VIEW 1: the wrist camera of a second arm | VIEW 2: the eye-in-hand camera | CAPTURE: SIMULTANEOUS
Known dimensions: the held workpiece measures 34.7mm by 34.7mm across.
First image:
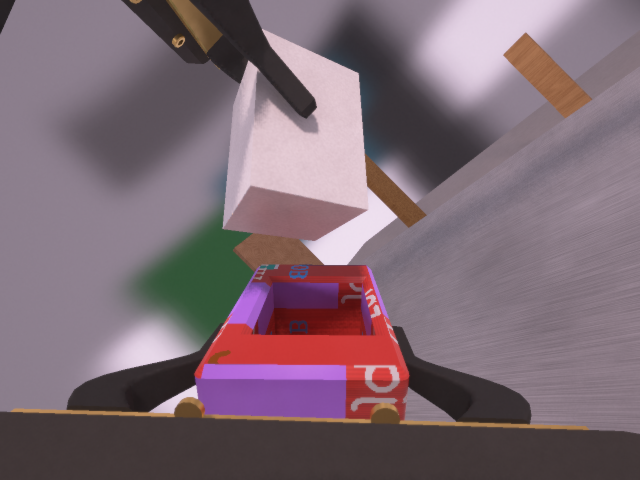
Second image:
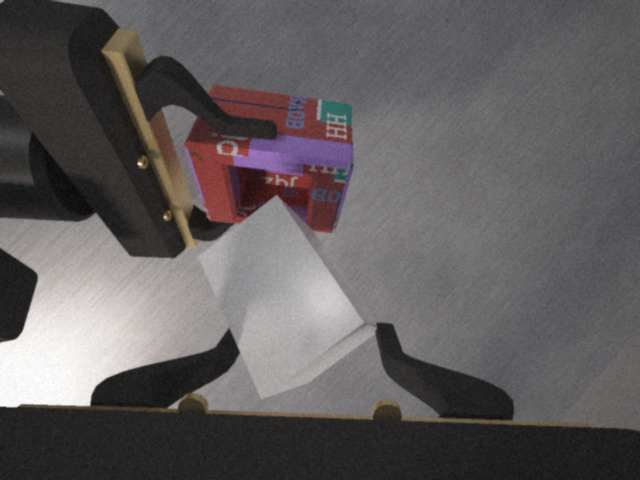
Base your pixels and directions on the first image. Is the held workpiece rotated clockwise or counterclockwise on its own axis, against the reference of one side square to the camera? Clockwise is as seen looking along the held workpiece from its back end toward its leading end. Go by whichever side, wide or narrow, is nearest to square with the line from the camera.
counterclockwise

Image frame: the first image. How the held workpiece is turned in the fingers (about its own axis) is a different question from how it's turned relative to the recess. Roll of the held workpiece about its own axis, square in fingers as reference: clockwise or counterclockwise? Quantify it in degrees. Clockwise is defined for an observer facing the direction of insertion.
19° counterclockwise

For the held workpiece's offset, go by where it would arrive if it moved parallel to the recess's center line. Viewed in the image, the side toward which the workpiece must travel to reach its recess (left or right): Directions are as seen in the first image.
Right

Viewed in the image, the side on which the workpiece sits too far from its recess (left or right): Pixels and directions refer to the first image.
Left

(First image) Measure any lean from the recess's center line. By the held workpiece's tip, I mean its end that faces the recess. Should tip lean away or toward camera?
away

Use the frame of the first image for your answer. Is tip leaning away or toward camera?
toward

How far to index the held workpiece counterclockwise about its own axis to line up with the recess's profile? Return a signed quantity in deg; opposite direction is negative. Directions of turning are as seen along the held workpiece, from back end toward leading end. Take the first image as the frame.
-29

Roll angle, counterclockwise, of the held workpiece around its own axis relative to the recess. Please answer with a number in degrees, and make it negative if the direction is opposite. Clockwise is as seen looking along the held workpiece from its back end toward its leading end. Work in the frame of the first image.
29
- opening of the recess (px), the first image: [315, 299]
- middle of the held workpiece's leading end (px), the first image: [290, 220]
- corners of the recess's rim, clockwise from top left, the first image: [272, 277], [362, 278], [376, 331], [249, 330]
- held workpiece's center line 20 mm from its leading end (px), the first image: [291, 164]
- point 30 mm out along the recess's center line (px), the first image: [314, 212]
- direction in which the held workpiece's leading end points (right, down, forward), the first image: [0.02, 0.95, -0.30]
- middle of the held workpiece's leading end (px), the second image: [262, 241]
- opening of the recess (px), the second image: [270, 201]
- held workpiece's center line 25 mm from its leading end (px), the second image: [292, 292]
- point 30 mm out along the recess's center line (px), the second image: [261, 256]
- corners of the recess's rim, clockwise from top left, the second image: [226, 168], [312, 178], [305, 226], [236, 219]
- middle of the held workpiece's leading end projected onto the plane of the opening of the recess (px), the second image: [271, 189]
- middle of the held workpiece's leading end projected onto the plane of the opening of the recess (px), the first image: [292, 299]
